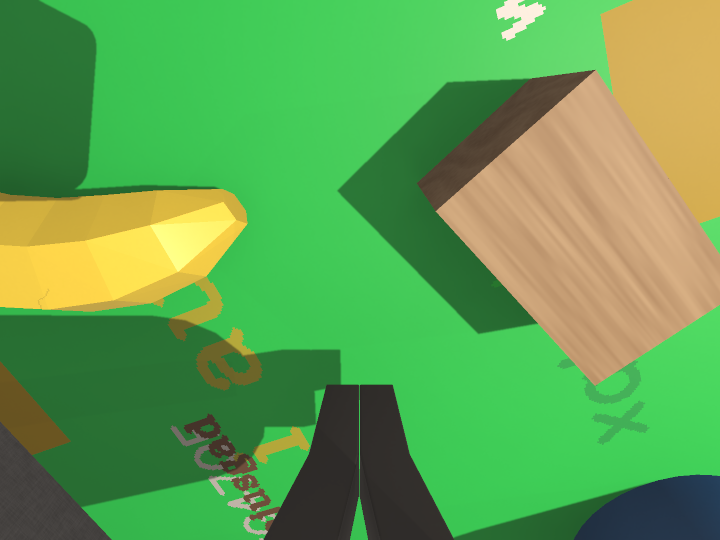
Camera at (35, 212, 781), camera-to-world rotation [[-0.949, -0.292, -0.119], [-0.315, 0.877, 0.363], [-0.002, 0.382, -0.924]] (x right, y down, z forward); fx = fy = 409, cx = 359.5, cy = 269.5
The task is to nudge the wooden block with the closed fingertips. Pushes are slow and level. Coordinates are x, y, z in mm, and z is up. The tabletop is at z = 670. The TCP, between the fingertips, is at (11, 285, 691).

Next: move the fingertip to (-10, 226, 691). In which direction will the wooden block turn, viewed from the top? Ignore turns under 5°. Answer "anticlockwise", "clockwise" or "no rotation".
clockwise

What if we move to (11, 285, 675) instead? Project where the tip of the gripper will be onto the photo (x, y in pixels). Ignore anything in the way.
(359, 368)

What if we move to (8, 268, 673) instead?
(386, 321)

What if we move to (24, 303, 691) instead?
(295, 438)

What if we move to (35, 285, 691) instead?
(272, 381)

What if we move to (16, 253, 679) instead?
(379, 279)

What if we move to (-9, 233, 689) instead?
(506, 251)
